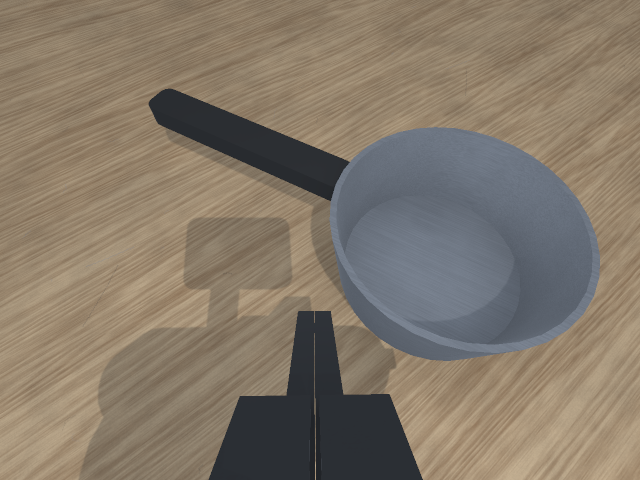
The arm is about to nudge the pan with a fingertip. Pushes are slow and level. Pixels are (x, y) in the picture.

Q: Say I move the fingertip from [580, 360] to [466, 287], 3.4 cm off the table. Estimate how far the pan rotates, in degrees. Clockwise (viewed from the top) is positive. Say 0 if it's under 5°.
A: 9
